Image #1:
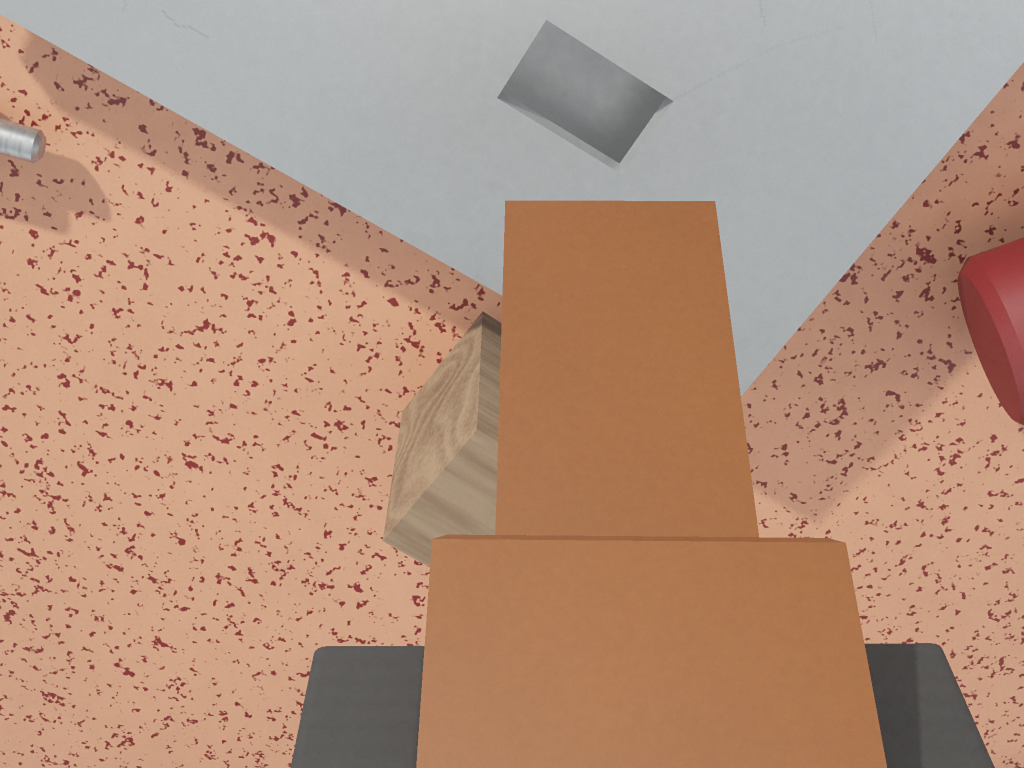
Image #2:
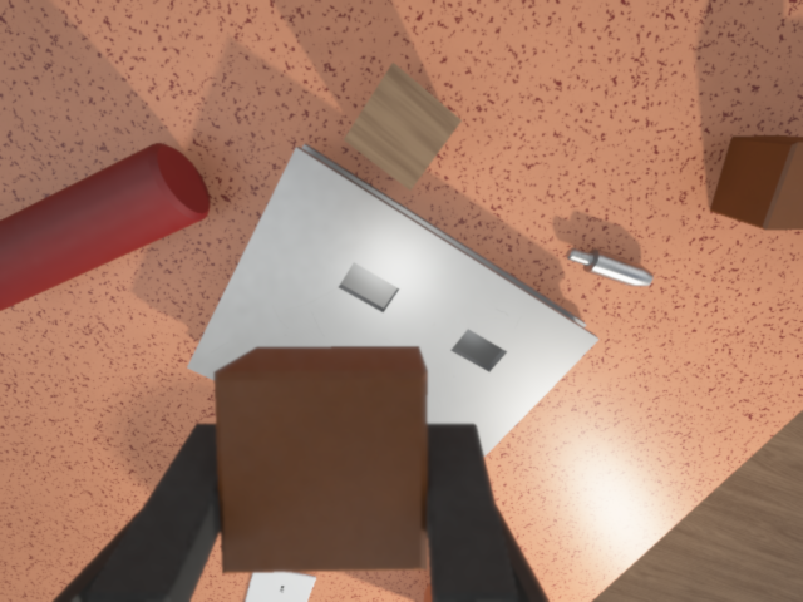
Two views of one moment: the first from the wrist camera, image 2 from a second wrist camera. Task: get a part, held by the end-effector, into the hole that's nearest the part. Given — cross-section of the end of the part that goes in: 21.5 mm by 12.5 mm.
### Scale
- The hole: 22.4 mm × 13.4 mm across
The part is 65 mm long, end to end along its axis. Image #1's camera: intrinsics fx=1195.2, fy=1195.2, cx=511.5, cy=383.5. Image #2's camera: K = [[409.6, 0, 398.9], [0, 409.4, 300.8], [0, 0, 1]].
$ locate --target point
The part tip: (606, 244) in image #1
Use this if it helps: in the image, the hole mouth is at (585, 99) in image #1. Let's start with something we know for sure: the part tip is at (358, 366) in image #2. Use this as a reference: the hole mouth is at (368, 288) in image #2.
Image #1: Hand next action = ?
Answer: Swing the part's rear end 5 deg right and 20 deg to the near side, pivoting on its tip. Turn it 32 deg clockwise, as seen from its rear end. Shift the part 1.6 mm to the far side. Then push it straight in.
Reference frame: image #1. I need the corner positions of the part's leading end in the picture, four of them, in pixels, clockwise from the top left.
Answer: (505, 200), (715, 201), (701, 285), (506, 284)
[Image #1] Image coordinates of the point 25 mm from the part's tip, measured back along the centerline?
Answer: (615, 433)
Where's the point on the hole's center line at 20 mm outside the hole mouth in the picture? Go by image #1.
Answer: (593, 145)
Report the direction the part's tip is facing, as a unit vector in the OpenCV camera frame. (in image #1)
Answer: [0.02, -0.78, 0.63]
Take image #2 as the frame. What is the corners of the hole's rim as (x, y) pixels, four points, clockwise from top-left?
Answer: (353, 262), (399, 289), (383, 312), (337, 287)
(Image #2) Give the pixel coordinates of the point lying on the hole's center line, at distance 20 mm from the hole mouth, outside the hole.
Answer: (365, 309)
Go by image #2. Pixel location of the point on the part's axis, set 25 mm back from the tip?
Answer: (350, 392)
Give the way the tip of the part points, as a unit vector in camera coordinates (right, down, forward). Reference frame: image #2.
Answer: [-0.02, -0.08, 1.00]
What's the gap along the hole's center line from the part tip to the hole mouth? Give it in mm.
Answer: 55.6 mm
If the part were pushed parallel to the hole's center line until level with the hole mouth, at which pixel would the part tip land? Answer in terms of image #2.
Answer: (370, 291)
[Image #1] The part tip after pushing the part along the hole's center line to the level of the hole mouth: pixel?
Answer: (581, 89)
